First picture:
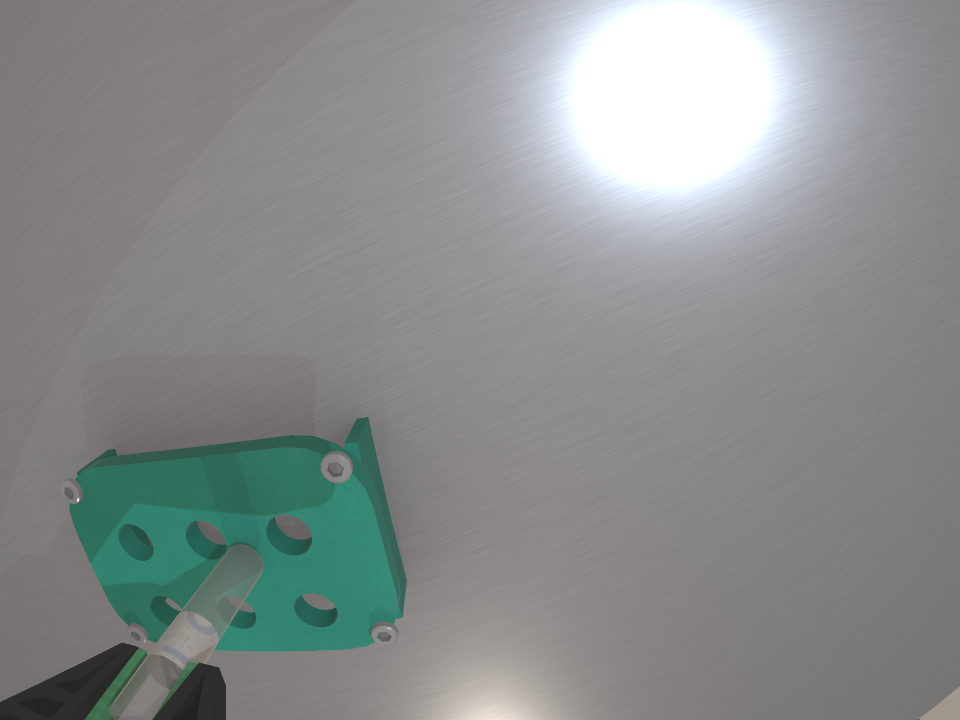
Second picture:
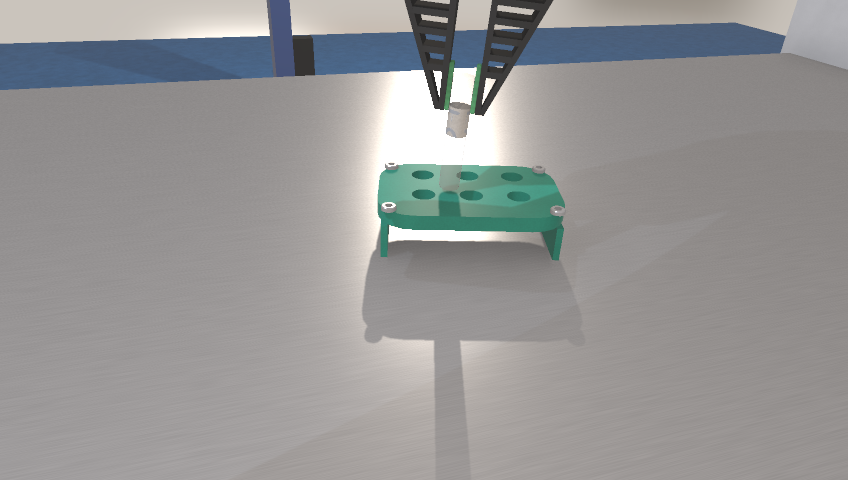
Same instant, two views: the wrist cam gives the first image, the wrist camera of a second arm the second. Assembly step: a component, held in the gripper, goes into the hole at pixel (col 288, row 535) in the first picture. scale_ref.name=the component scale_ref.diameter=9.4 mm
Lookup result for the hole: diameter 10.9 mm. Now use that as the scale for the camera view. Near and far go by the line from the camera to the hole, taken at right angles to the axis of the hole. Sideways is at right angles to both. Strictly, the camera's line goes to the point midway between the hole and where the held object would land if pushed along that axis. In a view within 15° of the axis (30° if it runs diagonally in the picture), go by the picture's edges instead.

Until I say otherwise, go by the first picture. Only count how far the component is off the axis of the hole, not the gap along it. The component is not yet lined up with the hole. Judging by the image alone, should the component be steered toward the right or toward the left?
Toward the right

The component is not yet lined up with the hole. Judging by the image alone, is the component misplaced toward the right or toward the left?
Toward the left

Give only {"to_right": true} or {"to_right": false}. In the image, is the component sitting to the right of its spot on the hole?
{"to_right": false}

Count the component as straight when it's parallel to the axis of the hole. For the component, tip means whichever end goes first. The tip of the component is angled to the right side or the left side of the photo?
It is angled to the right side.

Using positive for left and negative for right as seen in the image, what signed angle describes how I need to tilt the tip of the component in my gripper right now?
4°

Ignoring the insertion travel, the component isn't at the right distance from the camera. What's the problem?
It's too far from the camera.

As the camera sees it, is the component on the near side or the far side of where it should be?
the far side

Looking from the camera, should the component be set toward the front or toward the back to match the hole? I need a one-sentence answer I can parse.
It should be set toward the front.
